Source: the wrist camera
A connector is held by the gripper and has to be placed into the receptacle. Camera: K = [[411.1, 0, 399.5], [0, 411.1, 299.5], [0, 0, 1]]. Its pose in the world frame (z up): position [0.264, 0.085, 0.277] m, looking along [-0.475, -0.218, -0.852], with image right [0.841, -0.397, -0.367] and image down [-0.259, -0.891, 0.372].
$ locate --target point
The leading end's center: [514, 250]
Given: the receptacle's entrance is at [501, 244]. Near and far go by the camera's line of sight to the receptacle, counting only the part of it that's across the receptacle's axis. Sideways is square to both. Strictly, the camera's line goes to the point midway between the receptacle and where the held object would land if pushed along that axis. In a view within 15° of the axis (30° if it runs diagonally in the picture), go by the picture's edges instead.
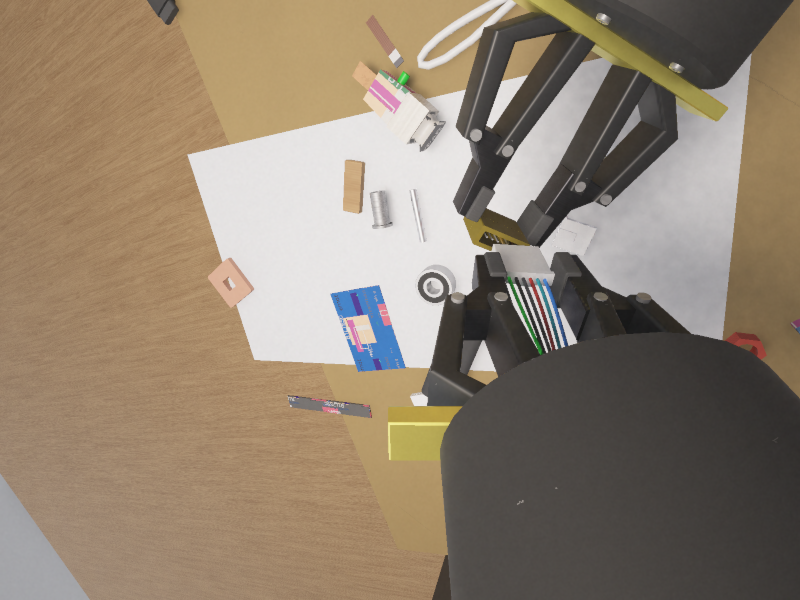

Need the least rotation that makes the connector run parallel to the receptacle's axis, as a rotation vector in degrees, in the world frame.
[1, 3, 1]

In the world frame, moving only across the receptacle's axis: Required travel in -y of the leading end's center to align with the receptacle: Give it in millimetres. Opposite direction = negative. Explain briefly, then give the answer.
Move right ≈ -4.0 mm, along [0.96, 0.12, -0.24]
Move away from the camera ≈ -5.6 mm, along [0.01, -0.91, -0.41]
y: -4.0 × 0.12 + -5.6 × -0.91 = 4.6 mm
Final answer: -4.6

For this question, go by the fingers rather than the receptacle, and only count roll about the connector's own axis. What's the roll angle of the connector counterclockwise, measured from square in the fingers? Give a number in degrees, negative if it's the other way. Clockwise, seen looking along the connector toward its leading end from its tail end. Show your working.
Across its leading end, its midline runs from [492, 248] to [537, 251]
Square in the fingers, that would run from [491, 250] to [537, 250]
So it's rolled about 4° clockwise
Final answer: -4

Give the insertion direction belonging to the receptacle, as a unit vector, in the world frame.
[-0.26, 0.39, -0.88]

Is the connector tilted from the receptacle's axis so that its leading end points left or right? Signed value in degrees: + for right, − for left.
3

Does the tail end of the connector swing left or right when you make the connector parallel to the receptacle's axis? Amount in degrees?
3° right

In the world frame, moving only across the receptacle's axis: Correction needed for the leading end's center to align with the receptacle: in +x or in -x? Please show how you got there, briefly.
Move right ≈ -4.0 mm, along [0.96, 0.12, -0.24]
Move away from the camera ≈ -5.6 mm, along [0.01, -0.91, -0.41]
x: -4.0 × 0.96 + -5.6 × 0.01 = -3.9 mm
Final answer: -x

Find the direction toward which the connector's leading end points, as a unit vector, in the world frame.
[-0.21, 0.38, -0.90]

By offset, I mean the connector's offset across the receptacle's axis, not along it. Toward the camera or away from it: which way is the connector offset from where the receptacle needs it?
Away

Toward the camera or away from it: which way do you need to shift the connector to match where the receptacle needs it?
Toward

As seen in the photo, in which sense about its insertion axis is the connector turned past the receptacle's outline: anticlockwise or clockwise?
anticlockwise

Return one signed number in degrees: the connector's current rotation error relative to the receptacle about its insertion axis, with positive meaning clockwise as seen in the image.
-21

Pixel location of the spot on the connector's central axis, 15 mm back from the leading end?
[522, 268]

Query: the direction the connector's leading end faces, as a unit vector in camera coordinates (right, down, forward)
[0.00, -0.62, 0.79]

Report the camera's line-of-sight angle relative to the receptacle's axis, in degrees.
34

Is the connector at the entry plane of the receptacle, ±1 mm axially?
Yes

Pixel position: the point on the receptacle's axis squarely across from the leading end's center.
[502, 245]

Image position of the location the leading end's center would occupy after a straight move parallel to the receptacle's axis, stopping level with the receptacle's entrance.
[514, 249]

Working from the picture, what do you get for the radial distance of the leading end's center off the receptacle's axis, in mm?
6.9

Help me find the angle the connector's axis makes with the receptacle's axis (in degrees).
3
